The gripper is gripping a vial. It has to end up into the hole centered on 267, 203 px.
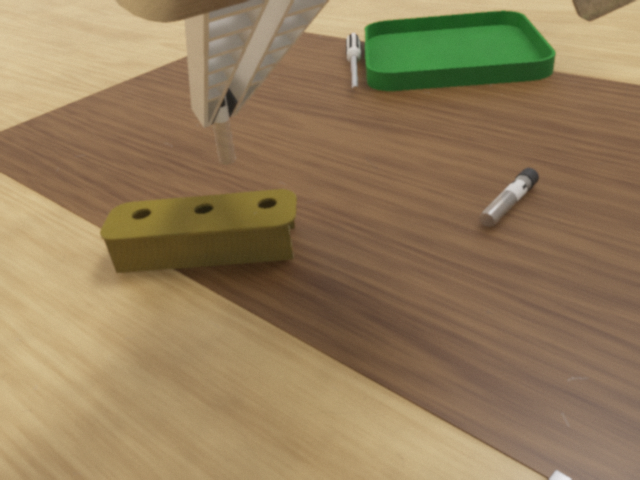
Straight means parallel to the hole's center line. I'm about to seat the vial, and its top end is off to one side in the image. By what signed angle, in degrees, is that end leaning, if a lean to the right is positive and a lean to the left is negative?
2°
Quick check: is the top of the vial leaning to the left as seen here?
No.
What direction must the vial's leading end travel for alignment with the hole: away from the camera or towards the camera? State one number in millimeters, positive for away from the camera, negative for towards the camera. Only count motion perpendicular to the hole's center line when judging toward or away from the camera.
-28.4
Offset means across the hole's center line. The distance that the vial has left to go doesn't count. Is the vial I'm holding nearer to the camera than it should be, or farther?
It's farther than it should be.
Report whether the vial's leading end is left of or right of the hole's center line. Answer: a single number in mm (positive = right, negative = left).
-15.6
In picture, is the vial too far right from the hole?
No
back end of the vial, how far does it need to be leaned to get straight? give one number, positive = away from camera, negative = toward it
+5°
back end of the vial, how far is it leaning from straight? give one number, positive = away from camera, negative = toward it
-5°
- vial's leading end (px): (227, 160)
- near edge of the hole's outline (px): (268, 208)
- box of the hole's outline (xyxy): [257, 197, 277, 208]
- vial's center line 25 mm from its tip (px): (220, 117)
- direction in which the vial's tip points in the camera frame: [0.05, 0.76, 0.65]
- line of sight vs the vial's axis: 58°
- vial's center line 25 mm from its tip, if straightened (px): (218, 116)
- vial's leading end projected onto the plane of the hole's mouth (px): (231, 181)
